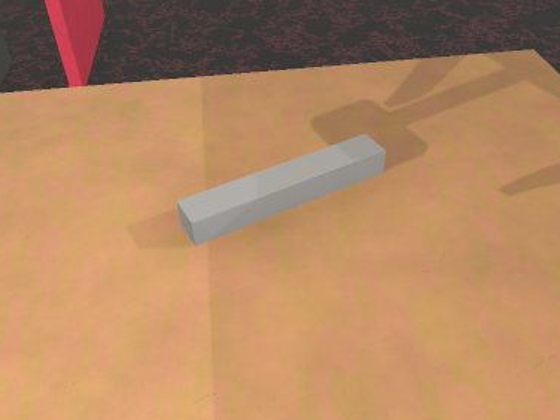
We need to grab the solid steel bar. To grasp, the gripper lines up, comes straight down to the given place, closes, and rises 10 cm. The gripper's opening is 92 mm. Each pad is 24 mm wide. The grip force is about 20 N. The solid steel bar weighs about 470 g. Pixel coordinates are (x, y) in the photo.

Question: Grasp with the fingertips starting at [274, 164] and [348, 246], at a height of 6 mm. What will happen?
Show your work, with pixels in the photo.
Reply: Way in: clear.
The fingers overlap it by 13 mm from their tips.
Width at the pads: 23 mm
Once gripped, the pads press on it head-on.
Weight: about 470 g
Center of mass: [285, 186], 7 mm horizontally from the middle of where it's gripped
The pads can hold that.
Answer: It's held firmly, and lifts cleanly.
